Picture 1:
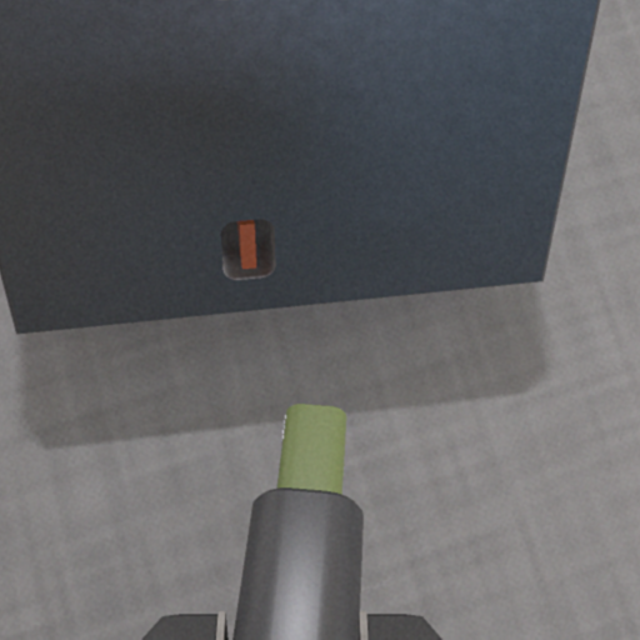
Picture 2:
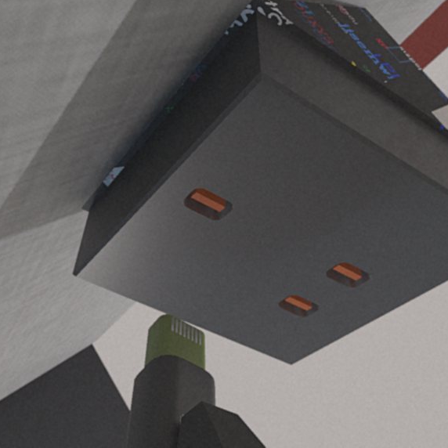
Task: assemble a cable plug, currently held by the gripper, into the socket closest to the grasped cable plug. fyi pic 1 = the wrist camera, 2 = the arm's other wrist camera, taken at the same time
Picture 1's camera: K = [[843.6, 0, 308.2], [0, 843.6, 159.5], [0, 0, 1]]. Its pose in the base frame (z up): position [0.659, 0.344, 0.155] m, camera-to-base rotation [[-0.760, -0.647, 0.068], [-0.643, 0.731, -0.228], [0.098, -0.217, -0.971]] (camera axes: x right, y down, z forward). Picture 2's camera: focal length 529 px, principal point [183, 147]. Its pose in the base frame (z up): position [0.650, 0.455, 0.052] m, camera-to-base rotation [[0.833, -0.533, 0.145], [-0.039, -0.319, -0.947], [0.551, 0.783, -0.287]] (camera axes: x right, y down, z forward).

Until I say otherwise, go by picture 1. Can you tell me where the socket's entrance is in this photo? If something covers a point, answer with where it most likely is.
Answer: [248, 250]

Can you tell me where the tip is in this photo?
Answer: [316, 429]

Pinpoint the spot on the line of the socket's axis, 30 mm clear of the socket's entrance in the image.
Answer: [269, 409]

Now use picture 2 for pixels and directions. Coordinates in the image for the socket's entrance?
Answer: [208, 204]

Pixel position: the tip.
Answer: [176, 332]

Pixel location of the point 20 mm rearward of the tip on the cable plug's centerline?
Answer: [172, 426]

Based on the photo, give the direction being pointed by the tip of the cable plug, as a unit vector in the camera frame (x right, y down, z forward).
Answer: [0.03, -0.46, 0.89]

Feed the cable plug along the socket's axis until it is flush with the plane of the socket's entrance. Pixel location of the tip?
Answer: [186, 212]

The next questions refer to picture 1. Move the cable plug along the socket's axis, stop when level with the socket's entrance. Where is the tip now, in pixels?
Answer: [285, 260]

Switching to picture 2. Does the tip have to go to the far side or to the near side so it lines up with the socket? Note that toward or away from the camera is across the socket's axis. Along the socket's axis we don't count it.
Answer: Near side

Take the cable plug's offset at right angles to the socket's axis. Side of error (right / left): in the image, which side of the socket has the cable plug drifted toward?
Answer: Left

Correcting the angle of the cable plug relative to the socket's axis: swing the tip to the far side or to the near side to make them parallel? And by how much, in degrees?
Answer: Near side, 14.3°

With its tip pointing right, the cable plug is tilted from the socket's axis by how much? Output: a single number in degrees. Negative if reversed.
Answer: -1.9

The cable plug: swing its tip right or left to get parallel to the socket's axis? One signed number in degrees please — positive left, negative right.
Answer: -1.9

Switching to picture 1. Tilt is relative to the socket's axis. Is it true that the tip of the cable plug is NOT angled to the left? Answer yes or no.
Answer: yes

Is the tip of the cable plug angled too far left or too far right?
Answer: Too far right
